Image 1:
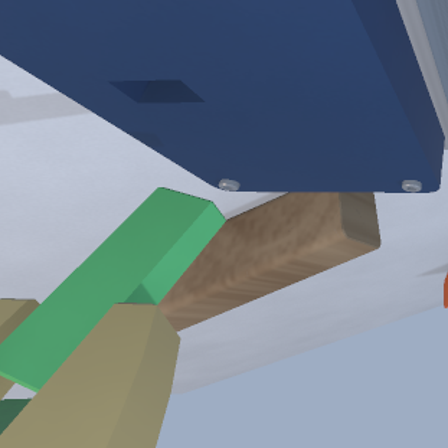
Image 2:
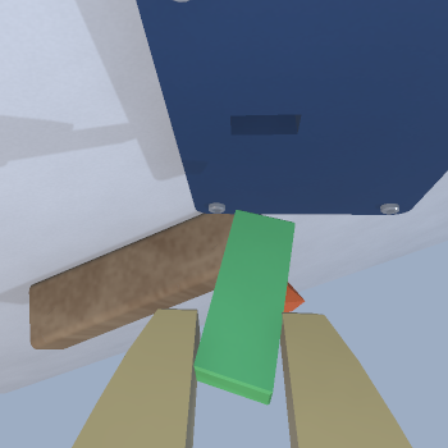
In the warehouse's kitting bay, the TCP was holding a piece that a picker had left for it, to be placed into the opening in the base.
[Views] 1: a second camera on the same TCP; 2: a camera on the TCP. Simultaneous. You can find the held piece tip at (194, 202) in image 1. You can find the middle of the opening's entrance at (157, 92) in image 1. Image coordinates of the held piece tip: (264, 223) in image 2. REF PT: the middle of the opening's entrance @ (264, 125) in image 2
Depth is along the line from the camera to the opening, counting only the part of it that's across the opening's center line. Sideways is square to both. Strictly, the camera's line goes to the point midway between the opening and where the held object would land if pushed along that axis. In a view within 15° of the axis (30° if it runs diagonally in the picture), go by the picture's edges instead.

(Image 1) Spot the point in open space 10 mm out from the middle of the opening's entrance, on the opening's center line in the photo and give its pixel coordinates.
(123, 154)
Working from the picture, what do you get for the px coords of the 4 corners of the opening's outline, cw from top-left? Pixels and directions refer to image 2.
(230, 115), (301, 114), (297, 134), (231, 135)
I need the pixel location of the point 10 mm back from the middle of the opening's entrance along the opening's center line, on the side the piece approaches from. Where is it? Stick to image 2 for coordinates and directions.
(268, 181)
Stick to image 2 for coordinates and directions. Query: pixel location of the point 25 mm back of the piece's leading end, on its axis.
(233, 377)
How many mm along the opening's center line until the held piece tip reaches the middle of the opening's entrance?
11 mm
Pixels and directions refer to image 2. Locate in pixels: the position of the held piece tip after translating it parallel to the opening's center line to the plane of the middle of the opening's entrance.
(261, 168)
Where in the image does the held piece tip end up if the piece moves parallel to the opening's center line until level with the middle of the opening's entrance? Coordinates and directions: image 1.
(220, 140)
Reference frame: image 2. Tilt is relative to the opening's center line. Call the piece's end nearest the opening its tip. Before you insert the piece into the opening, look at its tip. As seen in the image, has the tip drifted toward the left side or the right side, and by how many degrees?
The right side, 12.2 degrees
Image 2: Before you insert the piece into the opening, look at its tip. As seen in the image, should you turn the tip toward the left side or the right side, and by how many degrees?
The left side, 12.2 degrees
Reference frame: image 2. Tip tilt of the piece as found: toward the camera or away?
As found, the tip is tilted 15.8° away from the camera.
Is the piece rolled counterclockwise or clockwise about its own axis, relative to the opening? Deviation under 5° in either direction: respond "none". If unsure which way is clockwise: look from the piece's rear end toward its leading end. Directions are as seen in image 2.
none
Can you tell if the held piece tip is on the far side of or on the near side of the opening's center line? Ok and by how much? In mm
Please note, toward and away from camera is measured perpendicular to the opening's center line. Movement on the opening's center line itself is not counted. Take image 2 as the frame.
far side, 16 mm
